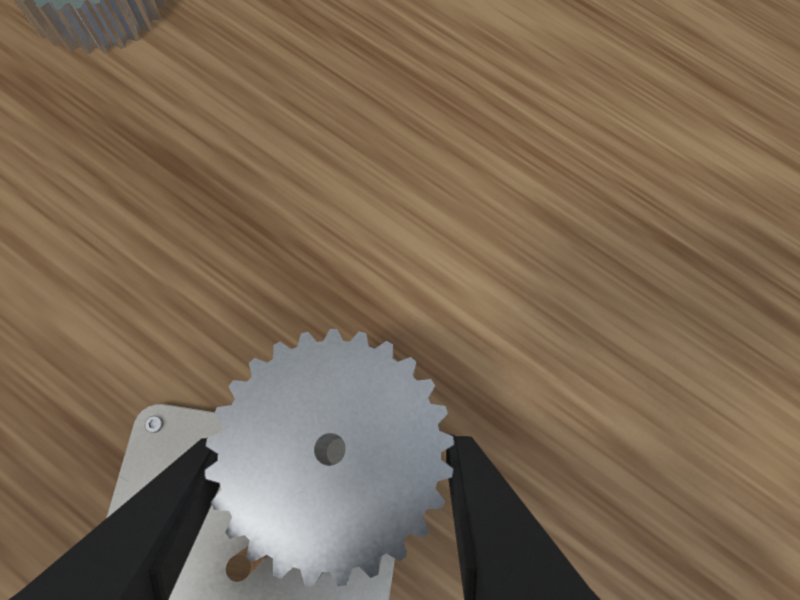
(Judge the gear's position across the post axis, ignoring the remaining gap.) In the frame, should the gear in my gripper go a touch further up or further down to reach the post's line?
down
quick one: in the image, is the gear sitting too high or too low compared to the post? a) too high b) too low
a
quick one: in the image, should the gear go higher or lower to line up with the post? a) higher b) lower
b
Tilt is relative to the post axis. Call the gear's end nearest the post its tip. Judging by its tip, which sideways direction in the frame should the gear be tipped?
Left
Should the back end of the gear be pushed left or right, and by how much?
Right, 4°
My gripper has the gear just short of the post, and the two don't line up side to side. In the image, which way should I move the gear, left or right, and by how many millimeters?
Left, 20.7 mm
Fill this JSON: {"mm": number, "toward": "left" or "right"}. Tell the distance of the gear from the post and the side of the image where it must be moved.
{"mm": 20.7, "toward": "left"}
